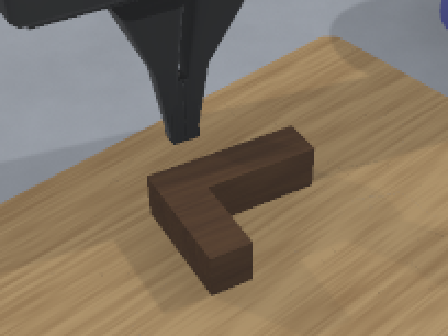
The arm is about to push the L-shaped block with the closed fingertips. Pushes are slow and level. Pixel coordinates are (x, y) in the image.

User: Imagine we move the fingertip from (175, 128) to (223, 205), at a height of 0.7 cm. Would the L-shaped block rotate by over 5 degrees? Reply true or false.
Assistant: false

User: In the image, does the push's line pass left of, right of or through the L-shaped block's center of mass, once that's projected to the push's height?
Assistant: Through it

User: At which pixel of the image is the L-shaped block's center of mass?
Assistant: (225, 200)

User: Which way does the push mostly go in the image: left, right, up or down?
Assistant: down
